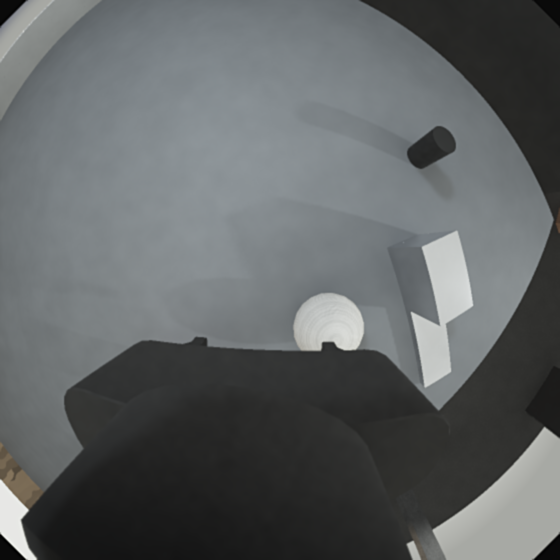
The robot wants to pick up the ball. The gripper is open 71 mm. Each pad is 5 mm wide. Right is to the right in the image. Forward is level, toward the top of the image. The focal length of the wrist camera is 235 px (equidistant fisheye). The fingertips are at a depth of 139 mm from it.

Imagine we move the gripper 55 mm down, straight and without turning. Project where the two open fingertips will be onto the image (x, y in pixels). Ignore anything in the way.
[226, 319] and [310, 321]

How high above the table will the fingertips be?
19 mm

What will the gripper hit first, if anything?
The ball

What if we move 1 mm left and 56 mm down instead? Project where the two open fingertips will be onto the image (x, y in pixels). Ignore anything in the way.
[225, 318] and [309, 321]

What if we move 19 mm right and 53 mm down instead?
[248, 320] and [333, 322]

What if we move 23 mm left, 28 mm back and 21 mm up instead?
[168, 393] and [284, 404]

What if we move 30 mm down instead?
[219, 328] and [314, 331]

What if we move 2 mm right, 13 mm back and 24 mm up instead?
[201, 380] and [330, 385]

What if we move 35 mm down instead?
[221, 326] and [313, 329]

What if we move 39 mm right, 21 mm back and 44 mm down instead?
[272, 348] and [356, 348]

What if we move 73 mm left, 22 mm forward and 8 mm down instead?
[119, 303] and [205, 309]
